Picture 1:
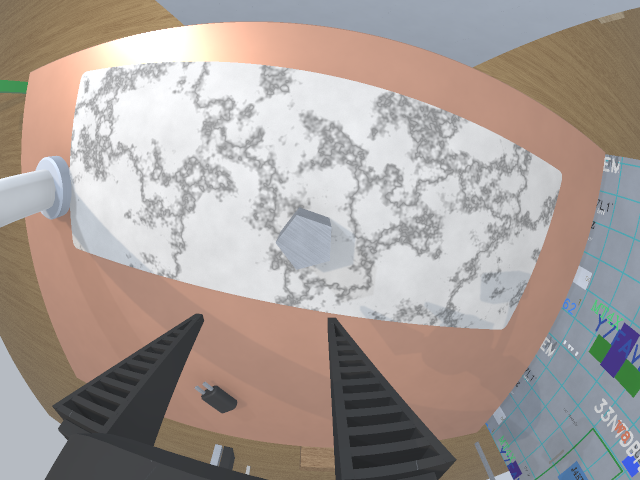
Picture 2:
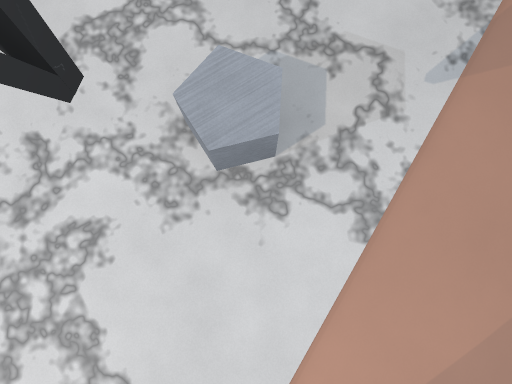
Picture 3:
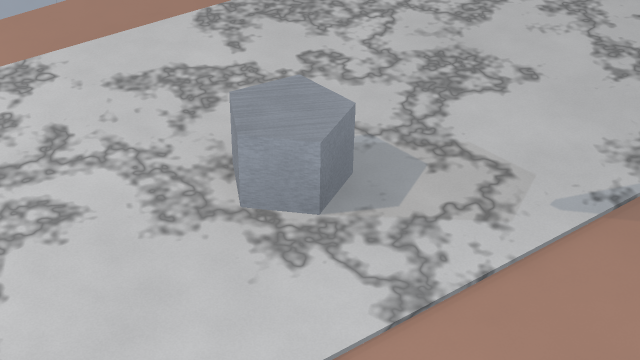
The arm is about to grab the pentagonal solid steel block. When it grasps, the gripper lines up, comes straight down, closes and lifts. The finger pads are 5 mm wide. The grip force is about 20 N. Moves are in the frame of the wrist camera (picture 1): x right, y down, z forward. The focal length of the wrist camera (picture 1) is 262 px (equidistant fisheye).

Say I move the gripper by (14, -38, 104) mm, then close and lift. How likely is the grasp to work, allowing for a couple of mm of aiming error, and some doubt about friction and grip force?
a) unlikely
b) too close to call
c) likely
b
